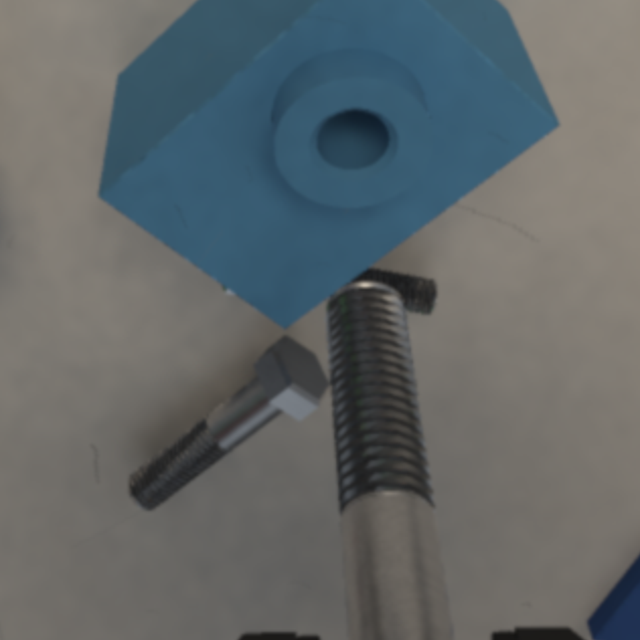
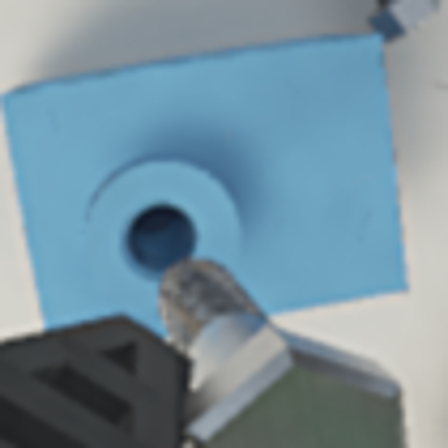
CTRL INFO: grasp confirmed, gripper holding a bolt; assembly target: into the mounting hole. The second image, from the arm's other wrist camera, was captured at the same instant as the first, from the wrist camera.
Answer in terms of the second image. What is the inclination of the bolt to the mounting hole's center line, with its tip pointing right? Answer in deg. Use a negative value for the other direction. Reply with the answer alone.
-3
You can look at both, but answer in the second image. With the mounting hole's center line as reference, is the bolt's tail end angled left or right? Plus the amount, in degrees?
3° right
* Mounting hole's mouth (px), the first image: (353, 145)
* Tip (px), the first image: (364, 308)
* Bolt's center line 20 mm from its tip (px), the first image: (379, 443)
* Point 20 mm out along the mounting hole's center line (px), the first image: (368, 231)
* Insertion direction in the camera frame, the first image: [0.00, -0.52, 0.85]
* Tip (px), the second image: (196, 295)
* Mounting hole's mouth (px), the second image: (162, 239)
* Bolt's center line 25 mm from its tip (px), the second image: (231, 351)
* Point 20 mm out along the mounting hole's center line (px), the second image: (172, 267)
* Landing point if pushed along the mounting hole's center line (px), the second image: (175, 243)
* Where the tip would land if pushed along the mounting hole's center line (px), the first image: (341, 149)
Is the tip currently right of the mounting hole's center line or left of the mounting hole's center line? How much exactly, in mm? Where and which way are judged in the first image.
1.9 mm left
